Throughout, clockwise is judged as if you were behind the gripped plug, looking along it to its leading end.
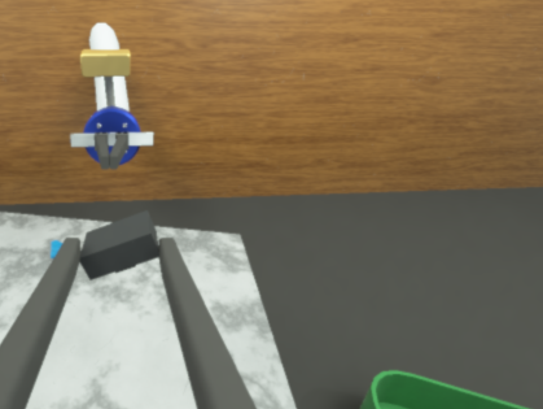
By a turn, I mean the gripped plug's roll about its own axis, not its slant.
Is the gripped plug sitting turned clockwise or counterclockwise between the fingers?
Counterclockwise

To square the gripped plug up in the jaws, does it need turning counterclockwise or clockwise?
Clockwise
